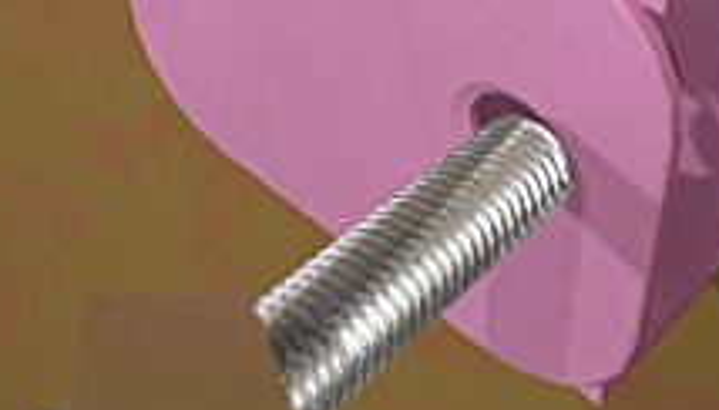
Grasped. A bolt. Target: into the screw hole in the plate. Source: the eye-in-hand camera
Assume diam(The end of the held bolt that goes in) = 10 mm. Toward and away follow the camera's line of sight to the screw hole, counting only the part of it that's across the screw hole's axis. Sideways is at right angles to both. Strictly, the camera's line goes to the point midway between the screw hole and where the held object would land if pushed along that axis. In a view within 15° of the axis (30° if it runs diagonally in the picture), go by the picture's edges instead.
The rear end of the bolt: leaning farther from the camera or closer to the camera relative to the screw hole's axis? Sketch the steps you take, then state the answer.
If it were straight, the bolt would be seen about 54° from end-on
It's seen about 42° from end-on
Its rear end leans 54 - 42 = 12° closer to the camera, so its tip points farther from the camera
Answer: closer
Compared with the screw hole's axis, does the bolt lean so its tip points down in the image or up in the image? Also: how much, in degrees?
1° down
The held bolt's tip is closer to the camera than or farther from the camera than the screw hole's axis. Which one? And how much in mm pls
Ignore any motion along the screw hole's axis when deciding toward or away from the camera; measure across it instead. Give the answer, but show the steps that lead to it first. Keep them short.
Tip at [527, 162], screw hole at [509, 147]
Gap along the axis ≈ 2.9 mm
Pushed straight in, it lands at [545, 146]
Its miss has a component of 27.2 px closer to the camera
Scale that way ≈ 6.07 px/mm
Offset = 27.2 / 6.07 = 4.5 mm
Answer: 4.5 mm closer
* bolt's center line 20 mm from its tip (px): [408, 261]
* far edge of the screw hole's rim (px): [485, 168]
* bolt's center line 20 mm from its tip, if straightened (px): [390, 283]
